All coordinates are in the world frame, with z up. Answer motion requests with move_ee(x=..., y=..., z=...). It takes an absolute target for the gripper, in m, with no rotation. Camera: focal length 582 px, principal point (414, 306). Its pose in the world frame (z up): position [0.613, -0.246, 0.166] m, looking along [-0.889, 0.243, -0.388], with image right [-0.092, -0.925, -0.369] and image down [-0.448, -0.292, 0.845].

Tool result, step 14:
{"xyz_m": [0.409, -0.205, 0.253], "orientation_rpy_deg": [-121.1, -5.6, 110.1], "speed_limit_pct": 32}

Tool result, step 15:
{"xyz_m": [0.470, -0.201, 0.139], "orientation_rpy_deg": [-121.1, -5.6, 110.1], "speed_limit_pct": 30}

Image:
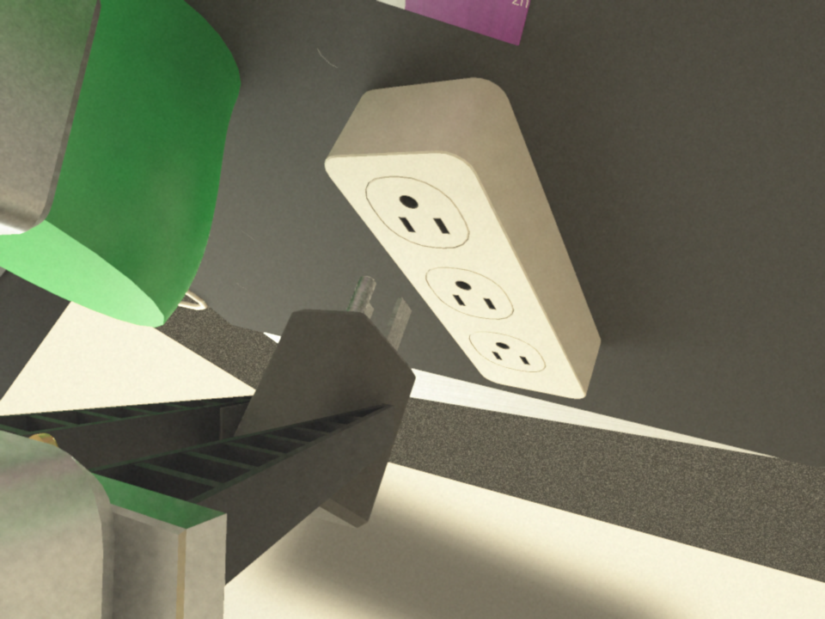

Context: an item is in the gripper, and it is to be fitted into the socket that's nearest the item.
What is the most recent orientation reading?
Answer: [-121.1, -5.6, 110.1]

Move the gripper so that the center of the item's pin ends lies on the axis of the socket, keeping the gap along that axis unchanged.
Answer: move_ee(x=0.467, y=-0.201, z=0.139)

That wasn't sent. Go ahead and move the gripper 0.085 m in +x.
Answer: move_ee(x=0.555, y=-0.201, z=0.139)
